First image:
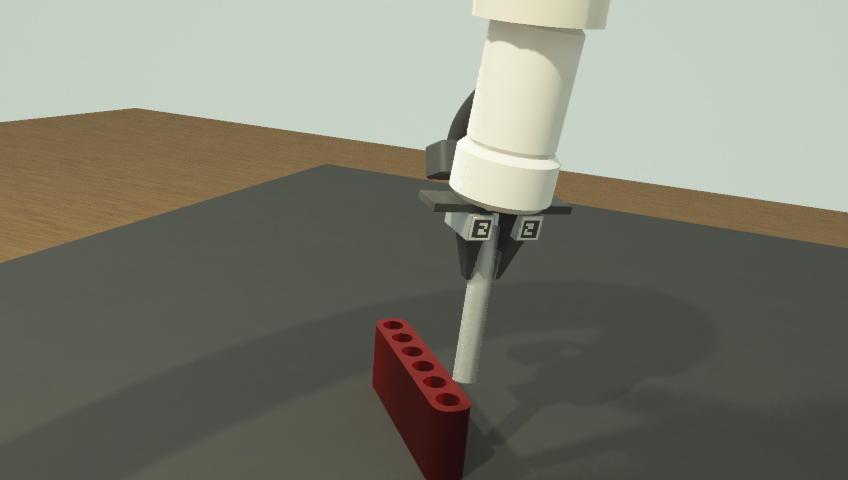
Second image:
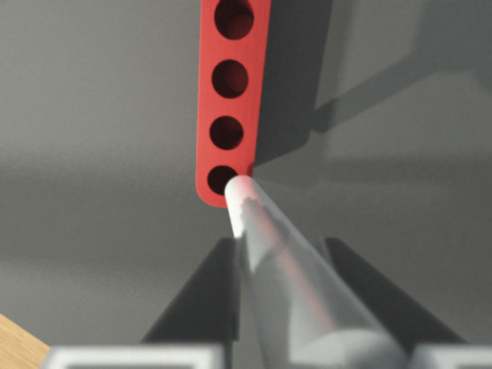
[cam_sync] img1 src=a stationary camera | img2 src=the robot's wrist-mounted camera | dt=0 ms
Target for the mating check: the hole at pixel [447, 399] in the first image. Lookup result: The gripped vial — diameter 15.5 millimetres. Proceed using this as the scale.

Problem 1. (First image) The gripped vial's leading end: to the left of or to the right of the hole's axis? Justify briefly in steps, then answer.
Tip at (463, 381), hole at (447, 399)
Gap along the axis ≈ 12.0 mm
Pushed straight in, it lands at (462, 397)
Its miss has a component of 13.8 px right
Scale that way ≈ 1.49 px/mm
Offset = 13.8 / 1.49 = 9.3 mm
Answer: Right
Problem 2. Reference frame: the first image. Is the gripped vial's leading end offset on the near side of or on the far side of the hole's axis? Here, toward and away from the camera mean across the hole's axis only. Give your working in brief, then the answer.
The first image: tip at (463, 381), hole at (447, 399)
The second image: tip at (241, 191), hole at (223, 180)
Let g be the gap along the axis, d the offset away from the first image's camera, and s the offset to the right in the first image
s ≈ 9.3 mm
In the first image it looks 12.7 mm out along the axis: 0.87 g + 0.5 d - 0.01 s = 12.7
In the second image it looks 1.7 mm out along the axis: 0.38 g - 0.91 d + 0.16 s = 1.7
Solving: g = 12.0 mm, d = 4.8 mm
Answer: Far side
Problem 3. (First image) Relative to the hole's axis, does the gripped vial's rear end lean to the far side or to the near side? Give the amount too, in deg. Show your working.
If it were straight, the gripped vial would be seen about 62° from end-on
It's seen about 77° from end-on
Its rear end leans 77 - 62 = 15° to the far side, so its tip points to the near side
Answer: Far side, 15 degrees
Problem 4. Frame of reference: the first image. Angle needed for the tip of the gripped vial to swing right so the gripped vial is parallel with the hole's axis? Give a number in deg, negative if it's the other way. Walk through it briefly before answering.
Tip at (463, 381)
50 mm back along its center line: (475, 308)
If it were straight, that would be at (471, 312)
The difference has a component of 4.1 px right
At about 1.53 px/mm, that's 4.1 / 1.53 = 2.7 mm
Its rear end leans asin(2.7 / 50) = 3° that way, so its tip points left
Answer: 3
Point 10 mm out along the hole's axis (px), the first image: (449, 386)
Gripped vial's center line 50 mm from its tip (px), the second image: (259, 225)
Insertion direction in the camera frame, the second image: [0.06, -0.37, 0.93]
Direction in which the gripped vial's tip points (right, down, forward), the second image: [-0.12, -0.18, 0.98]
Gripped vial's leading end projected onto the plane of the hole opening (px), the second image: (243, 182)
